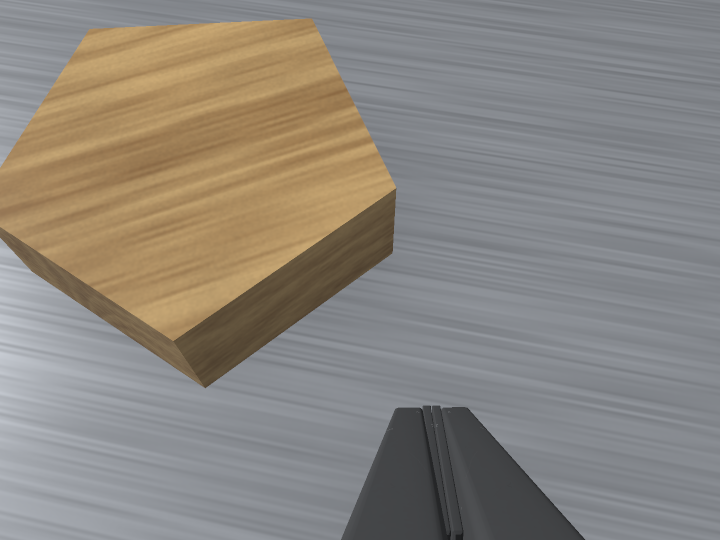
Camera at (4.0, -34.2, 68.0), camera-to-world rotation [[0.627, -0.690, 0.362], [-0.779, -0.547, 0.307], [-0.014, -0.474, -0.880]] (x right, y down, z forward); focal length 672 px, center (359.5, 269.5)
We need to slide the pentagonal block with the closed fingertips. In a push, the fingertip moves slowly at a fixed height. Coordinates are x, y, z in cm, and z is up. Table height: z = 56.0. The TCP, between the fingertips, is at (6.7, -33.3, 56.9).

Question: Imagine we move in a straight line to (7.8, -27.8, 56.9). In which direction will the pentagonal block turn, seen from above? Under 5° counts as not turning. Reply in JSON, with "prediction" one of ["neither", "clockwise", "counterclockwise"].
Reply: {"prediction": "neither"}

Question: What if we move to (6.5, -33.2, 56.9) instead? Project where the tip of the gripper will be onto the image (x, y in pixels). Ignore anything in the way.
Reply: (419, 452)

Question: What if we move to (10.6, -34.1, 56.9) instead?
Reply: (594, 306)

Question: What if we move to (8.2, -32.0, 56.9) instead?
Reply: (420, 332)
